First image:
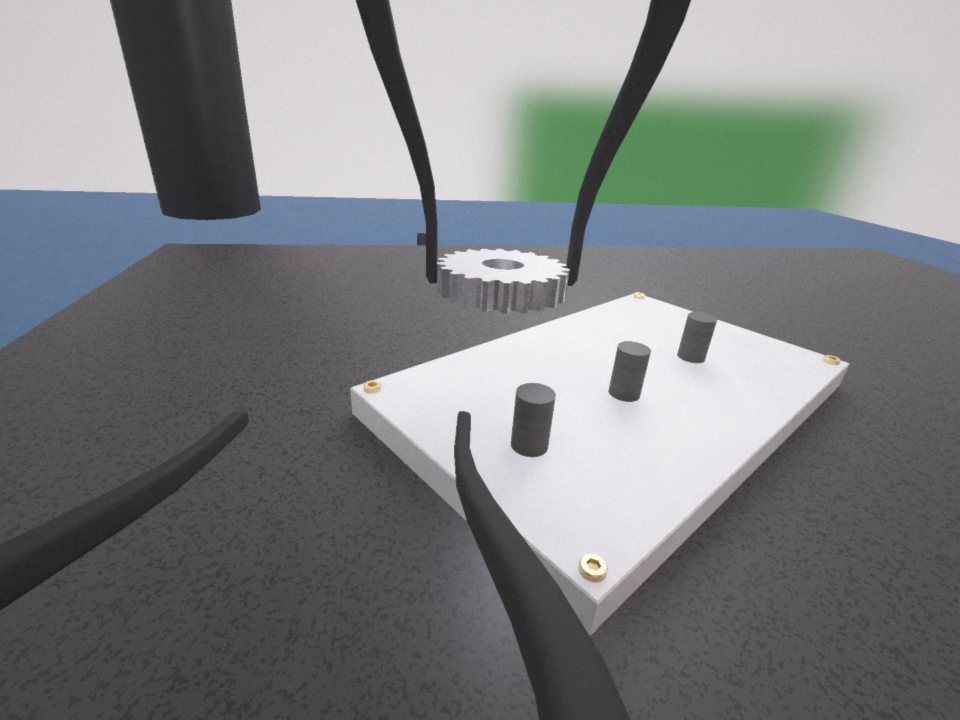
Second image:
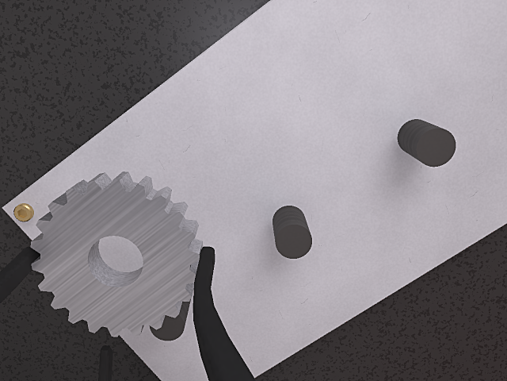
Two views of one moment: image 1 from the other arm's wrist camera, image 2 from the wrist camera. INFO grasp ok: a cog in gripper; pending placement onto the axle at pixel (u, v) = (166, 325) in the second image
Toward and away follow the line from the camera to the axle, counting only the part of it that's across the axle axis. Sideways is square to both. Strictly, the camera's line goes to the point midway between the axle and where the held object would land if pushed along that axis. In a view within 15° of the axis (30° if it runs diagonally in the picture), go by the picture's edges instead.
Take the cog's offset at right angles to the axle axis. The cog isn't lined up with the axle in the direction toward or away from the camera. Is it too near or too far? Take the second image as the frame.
Too near

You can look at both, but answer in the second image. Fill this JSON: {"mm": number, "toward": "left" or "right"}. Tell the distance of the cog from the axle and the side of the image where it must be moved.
{"mm": 19.4, "toward": "right"}

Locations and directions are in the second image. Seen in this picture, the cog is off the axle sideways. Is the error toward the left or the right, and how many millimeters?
Toward the left, 19.4 mm

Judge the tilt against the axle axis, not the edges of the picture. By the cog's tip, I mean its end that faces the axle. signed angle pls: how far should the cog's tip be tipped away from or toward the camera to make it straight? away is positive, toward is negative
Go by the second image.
-2°

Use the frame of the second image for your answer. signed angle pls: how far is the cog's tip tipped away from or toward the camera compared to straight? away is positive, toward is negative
+2°
